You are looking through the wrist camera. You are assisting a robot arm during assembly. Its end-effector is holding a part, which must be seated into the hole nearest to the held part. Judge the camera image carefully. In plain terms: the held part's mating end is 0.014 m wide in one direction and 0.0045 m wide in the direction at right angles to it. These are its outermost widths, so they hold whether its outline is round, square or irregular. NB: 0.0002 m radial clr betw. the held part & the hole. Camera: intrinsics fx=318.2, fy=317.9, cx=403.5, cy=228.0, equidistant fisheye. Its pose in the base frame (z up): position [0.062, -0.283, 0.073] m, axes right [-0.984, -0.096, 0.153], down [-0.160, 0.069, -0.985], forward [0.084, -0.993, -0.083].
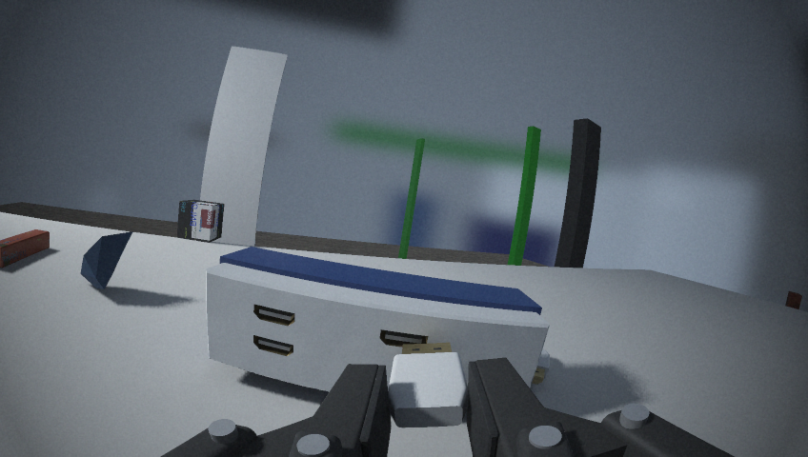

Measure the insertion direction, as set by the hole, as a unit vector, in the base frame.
[0.09, -1.00, 0.00]

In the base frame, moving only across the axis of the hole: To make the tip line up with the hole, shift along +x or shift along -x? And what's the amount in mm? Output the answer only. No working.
7 mm +x

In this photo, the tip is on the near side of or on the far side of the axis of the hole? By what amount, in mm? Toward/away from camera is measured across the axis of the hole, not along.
3 mm to the far side

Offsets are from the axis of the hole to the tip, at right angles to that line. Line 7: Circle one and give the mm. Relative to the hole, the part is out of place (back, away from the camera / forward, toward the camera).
Back, away from the camera, 3 mm

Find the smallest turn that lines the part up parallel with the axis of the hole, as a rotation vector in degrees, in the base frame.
[0, 0, 3]

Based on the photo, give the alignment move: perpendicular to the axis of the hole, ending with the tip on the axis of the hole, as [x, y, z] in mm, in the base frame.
[7.2, 0.7, 1.4]

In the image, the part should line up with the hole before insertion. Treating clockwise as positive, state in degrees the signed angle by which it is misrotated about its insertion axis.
-12°

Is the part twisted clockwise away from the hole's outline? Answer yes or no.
No

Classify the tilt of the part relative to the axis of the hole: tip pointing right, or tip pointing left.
Right

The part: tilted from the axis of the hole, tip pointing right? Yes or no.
Yes

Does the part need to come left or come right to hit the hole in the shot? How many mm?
Left, 7 mm

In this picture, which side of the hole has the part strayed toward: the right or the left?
It has strayed toward the right.

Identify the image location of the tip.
(426, 349)

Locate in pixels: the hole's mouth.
(403, 340)

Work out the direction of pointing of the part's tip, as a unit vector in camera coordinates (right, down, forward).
[0.05, -0.08, 1.00]

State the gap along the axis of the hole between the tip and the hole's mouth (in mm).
2

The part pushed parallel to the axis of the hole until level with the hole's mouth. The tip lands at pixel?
(426, 347)

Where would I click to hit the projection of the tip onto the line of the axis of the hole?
(403, 342)
